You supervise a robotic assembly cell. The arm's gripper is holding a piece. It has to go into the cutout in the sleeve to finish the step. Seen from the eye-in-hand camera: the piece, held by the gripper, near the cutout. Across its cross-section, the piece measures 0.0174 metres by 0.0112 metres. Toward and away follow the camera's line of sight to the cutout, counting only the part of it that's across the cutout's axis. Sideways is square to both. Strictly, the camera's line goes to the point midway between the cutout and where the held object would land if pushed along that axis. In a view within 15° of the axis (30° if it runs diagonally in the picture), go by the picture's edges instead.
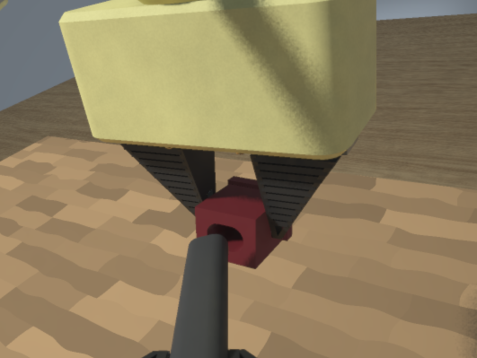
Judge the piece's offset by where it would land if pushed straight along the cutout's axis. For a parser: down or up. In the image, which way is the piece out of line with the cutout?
up
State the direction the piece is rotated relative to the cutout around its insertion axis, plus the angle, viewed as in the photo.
counterclockwise, 13°
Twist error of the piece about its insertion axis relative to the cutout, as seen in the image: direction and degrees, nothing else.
counterclockwise 13°
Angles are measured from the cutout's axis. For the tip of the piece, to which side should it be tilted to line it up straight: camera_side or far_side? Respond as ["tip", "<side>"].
["tip", "camera_side"]
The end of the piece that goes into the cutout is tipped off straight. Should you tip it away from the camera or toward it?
toward
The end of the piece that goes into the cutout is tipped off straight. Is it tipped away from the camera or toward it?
away
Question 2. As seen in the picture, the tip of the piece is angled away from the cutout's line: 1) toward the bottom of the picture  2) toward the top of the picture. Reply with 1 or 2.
2
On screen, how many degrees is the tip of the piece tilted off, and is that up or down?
20°, up
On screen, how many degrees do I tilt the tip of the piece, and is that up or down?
20°, down
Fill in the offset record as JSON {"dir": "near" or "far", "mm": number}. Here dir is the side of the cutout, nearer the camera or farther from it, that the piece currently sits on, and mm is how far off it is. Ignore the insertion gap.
{"dir": "near", "mm": 2}
